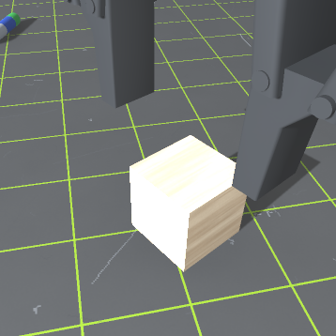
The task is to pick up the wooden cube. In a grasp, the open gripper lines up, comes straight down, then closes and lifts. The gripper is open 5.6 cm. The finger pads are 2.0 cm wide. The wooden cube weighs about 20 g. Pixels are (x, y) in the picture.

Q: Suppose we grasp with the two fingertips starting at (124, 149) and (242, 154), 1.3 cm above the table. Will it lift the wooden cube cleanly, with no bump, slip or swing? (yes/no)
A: no
